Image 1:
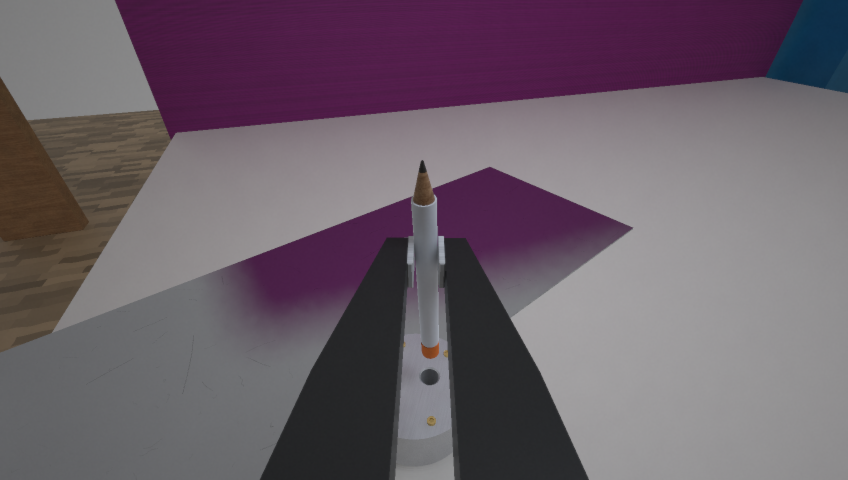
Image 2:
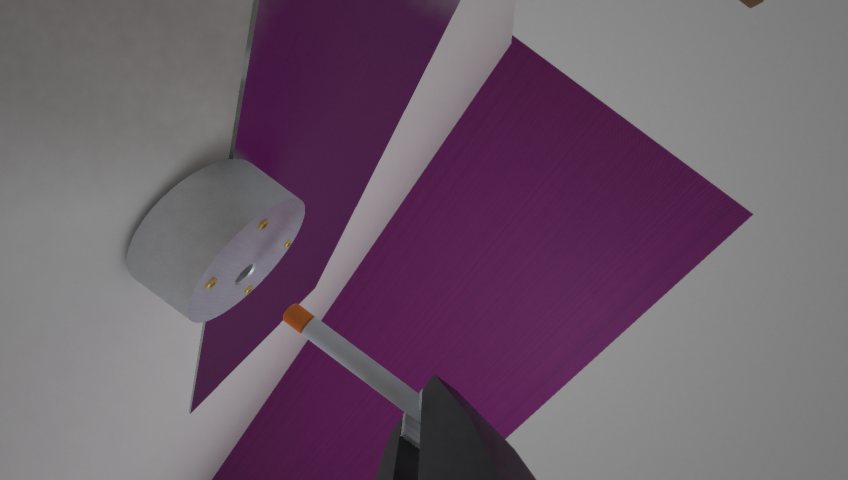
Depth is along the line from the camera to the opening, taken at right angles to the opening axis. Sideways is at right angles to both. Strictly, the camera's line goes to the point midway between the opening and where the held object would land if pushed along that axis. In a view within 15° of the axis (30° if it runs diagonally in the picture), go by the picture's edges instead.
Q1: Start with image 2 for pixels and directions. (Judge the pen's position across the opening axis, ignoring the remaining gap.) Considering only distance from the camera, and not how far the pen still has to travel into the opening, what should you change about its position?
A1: Move it farther from the camera
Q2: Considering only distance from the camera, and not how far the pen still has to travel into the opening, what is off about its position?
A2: It is too close to the camera
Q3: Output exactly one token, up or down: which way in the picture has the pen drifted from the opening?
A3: down
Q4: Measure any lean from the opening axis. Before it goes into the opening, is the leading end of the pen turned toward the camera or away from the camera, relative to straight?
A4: away
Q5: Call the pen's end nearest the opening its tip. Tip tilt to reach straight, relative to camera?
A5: 6° toward the camera.
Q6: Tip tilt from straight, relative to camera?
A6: 6° away from the camera.
